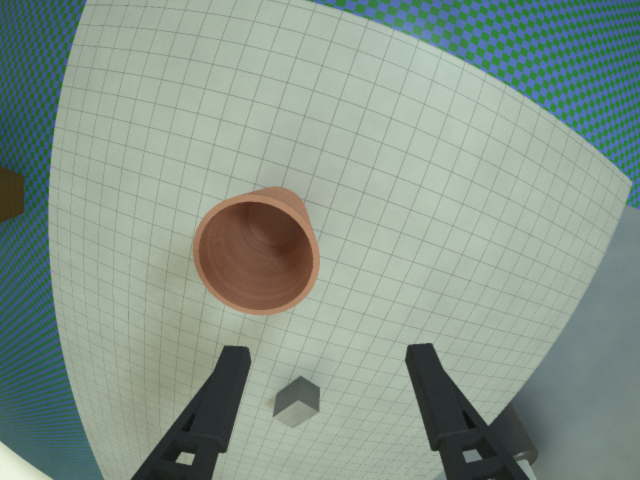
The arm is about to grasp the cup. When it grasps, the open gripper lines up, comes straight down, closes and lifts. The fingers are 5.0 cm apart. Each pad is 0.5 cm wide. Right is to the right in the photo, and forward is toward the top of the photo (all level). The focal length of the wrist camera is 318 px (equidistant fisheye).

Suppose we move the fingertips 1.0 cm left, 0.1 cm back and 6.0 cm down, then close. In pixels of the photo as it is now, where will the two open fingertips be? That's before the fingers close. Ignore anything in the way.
(254, 275) and (357, 274)

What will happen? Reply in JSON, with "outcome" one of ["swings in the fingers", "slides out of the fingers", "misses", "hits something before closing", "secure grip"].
{"outcome": "misses"}

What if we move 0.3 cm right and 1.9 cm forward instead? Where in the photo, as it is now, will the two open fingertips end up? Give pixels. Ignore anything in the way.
(254, 306) and (425, 303)

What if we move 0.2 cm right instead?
(256, 355) and (411, 352)

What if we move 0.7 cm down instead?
(254, 341) and (401, 340)

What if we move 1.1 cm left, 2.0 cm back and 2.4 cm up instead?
(211, 443) and (374, 449)

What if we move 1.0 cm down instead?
(256, 335) and (399, 333)

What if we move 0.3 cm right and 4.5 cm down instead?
(276, 289) and (389, 287)

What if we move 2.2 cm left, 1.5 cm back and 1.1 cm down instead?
(206, 361) and (335, 365)

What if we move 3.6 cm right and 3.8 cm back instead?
(355, 427) and (473, 414)
